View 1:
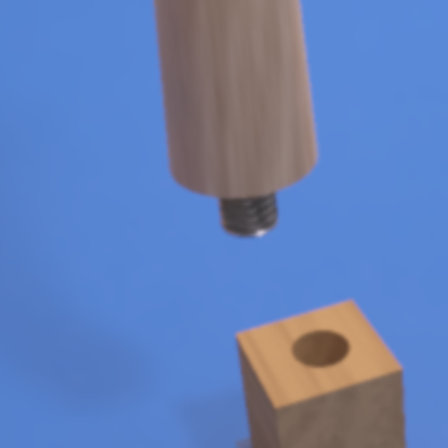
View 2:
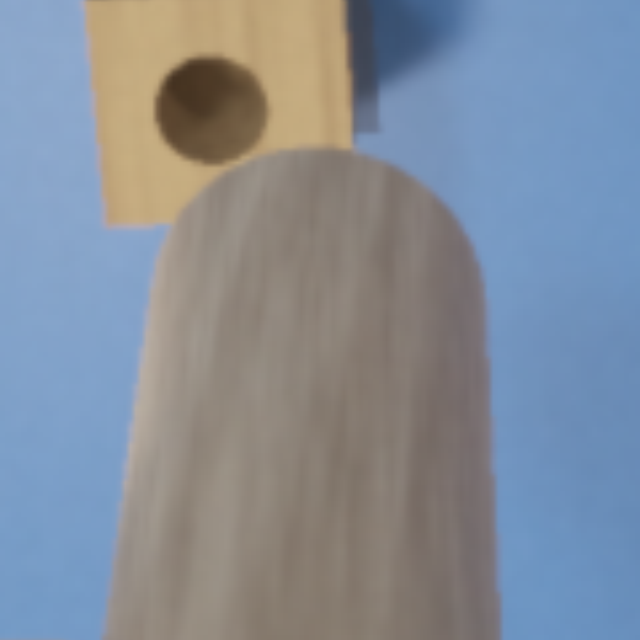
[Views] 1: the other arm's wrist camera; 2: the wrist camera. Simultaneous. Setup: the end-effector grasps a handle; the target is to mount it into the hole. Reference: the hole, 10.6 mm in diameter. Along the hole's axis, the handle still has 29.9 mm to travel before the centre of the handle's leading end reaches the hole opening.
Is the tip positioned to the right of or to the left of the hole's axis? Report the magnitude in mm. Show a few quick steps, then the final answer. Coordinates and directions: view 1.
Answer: Tip at [249, 223], hole at [320, 348]
Gap along the axis ≈ 29.9 mm
Pushed straight in, it lands at [267, 362]
Its miss has a component of 54.7 px to the left
Scale that way ≈ 5.56 px/mm
Offset = 54.7 / 5.56 = 9.8 mm
Answer: 9.8 mm left
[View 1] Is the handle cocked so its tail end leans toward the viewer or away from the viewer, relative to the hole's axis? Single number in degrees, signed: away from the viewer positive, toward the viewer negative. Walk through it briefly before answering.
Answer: Tip at [249, 223]
30 mm back along its center line: [232, 56]
If it were straight, that would be at [228, 56]
The difference has a component of 0.3 px away from the viewer
At about 2.68 px/mm, that's 0.3 / 2.68 = 0.1 mm
Its tail end leans asin(0.1 / 30) = 0° that way
Answer: 0
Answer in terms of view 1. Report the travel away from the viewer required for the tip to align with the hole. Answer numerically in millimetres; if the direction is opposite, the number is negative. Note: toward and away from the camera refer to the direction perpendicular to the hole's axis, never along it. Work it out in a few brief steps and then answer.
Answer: View 1: tip at [249, 223], hole at [320, 348]
View 2: tip at [320, 238], hole at [211, 110]
Let g be the gap along the axis, d the offset away from view 1's camera, and s the offset to the right in view 1
s ≈ -9.8 mm
In view 1 it looks 21.3 mm out along the axis: 0.77 g + 0.64 d + 0.02 s = 21.3
In view 2 it looks 8.1 mm out along the axis: 0.34 g + 0.94 d - 0.05 s = 8.1
Solving: g = 30.3 mm, d = -2.9 mm
Answer: 2.9
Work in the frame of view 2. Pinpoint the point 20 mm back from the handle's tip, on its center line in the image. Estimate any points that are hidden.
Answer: [315, 358]
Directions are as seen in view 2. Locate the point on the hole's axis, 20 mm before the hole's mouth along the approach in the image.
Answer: [197, 192]
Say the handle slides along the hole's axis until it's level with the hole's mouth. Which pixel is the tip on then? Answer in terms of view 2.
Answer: [321, 108]
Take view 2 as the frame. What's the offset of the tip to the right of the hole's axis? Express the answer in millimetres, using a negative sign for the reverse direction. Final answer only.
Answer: 10.1
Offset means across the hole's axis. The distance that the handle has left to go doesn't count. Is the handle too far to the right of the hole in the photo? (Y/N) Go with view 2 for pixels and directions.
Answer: Y
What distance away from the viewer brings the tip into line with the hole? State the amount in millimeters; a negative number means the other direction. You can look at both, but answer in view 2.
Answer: 1.2
